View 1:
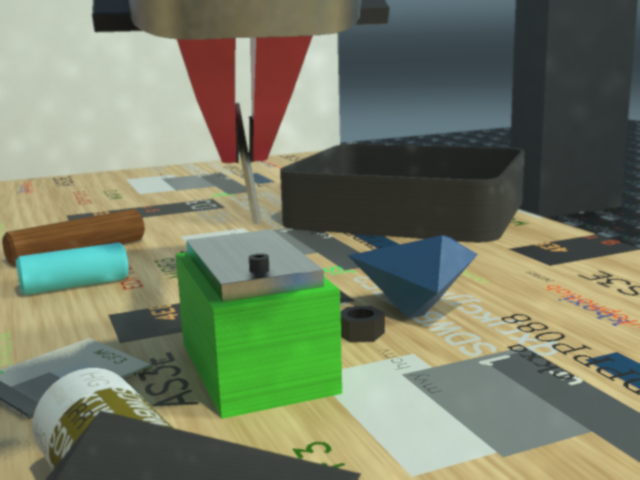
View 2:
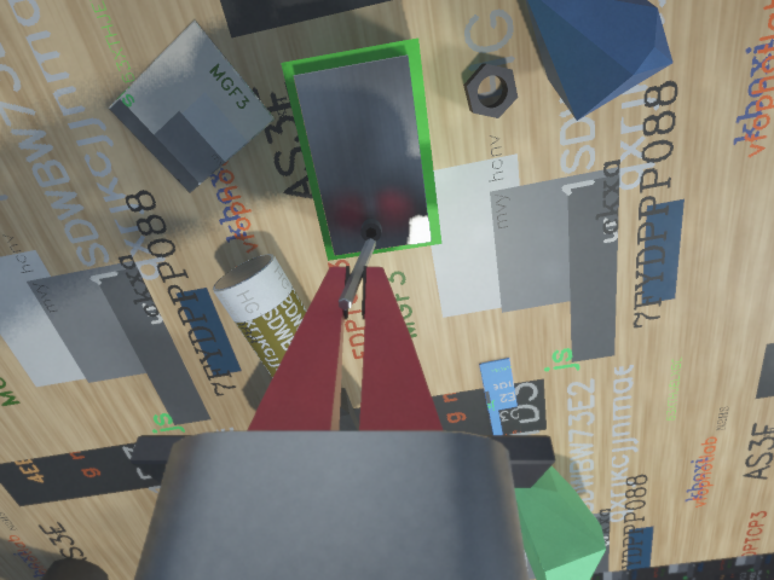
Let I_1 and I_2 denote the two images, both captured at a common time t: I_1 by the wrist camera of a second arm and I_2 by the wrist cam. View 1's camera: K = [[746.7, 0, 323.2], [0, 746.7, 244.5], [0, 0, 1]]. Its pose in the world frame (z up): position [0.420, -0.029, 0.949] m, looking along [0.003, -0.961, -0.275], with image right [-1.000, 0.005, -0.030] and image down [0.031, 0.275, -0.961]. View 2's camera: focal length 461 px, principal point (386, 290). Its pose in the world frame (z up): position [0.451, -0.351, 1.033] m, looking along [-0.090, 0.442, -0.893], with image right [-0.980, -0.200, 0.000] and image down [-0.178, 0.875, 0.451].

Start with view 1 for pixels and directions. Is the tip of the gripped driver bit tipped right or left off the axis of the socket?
right

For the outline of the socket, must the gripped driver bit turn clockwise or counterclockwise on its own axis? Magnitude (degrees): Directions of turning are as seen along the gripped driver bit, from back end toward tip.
Can't tell exactly from this view: probably between 1.0 deg counterclockwise and 31.0 deg counterclockwise. A closer look or another angle would help.

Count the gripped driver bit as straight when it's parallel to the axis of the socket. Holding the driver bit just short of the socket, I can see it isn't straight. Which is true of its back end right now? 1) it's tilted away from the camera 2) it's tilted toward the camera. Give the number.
2

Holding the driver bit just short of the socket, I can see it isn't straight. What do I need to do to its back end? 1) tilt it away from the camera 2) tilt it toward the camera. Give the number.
1

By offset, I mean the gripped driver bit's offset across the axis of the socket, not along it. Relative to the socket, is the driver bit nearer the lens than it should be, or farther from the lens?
Farther

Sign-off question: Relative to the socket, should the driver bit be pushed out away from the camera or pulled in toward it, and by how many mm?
In toward the camera, 1 mm
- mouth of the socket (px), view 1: (258, 256)
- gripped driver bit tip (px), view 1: (257, 222)
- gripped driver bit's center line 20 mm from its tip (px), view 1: (247, 169)
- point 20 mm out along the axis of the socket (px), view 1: (255, 203)
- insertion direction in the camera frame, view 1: [0.03, 0.96, 0.27]
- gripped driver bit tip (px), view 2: (370, 243)
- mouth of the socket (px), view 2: (371, 232)
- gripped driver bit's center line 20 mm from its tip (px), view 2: (360, 267)
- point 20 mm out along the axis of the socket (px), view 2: (369, 253)
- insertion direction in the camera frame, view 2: [0.00, -0.45, 0.89]
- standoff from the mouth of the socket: 13 mm
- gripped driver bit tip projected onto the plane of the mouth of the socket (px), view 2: (371, 230)
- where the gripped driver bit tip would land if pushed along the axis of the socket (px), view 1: (259, 255)

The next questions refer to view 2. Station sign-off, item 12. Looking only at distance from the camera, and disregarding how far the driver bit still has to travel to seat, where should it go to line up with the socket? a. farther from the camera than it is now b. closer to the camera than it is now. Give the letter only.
a

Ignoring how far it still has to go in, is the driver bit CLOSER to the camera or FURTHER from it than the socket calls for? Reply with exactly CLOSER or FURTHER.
CLOSER
